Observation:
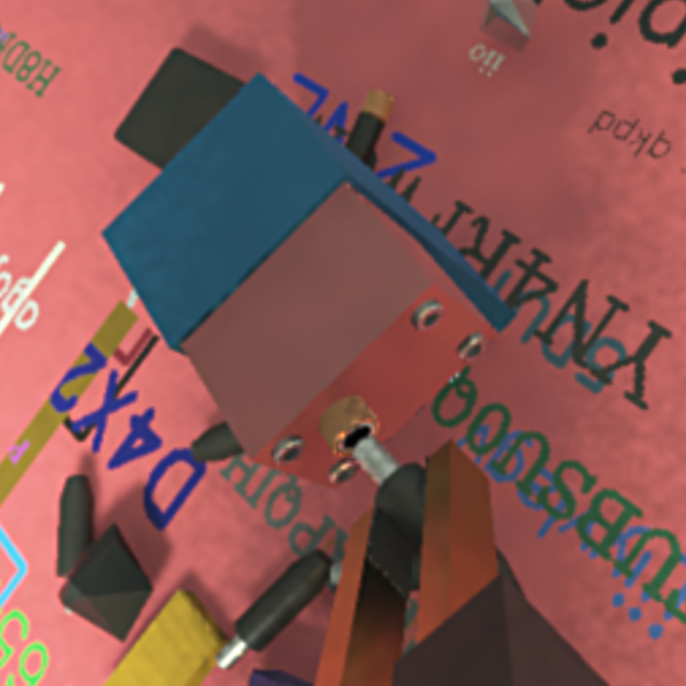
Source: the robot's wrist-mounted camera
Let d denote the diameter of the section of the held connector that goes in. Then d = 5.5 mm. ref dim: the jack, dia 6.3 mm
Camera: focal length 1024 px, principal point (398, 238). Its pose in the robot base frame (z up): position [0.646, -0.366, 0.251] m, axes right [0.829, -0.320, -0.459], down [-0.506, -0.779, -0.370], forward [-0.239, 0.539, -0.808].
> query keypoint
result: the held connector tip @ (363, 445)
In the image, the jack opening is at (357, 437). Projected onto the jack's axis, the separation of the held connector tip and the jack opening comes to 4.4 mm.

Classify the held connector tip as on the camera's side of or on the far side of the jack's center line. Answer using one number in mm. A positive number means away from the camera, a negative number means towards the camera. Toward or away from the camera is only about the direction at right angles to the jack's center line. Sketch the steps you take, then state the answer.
Tip at (363, 445), jack at (357, 437)
Gap along the axis ≈ 4.4 mm
Pushed straight in, it lands at (351, 428)
Its miss has a component of 10.7 px towards the camera
Scale that way ≈ 2.54 px/mm
Offset = 10.7 / 2.54 = 4.2 mm
=> -4.2
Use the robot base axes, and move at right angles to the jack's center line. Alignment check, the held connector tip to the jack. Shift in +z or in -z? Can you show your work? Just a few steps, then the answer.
Move right ≈ -0.1 mm, along [0.92, 0.26, -0.28]
Move away from the camera ≈ 4.2 mm, along [-0.27, -0.08, -0.96]
z: -0.1 × -0.28 + 4.2 × -0.96 = -4.0 mm
=> -z
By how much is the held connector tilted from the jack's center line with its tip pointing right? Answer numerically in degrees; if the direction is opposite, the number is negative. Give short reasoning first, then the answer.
Tip at (363, 445)
10 mm back along its center line: (395, 481)
If it were straight, that would be at (391, 485)
The difference has a component of 5.6 px right
At about 5.57 px/mm, that's 5.6 / 5.57 = 1.0 mm
Its rear end leans asin(1.0 / 10) = 6° that way, so its tip points left
=> -6
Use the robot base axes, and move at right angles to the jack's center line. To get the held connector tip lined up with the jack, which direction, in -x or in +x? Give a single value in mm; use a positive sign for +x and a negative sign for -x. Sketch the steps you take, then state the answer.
Move right ≈ -0.1 mm, along [0.92, 0.26, -0.28]
Move away from the camera ≈ 4.2 mm, along [-0.27, -0.08, -0.96]
x: -0.1 × 0.92 + 4.2 × -0.27 = -1.2 mm
=> -1.2
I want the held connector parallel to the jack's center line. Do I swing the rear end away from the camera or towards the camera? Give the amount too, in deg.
away, 2°
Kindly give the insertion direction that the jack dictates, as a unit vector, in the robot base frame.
[-0.27, 0.96, 0.00]
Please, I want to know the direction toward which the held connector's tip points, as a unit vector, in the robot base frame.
[-0.37, 0.93, 0.00]
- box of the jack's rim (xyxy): [342, 425, 371, 448]
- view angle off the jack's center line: 62°
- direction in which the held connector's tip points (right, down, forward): [-0.60, -0.54, 0.59]
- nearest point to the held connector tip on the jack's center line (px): (368, 454)
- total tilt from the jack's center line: 6°
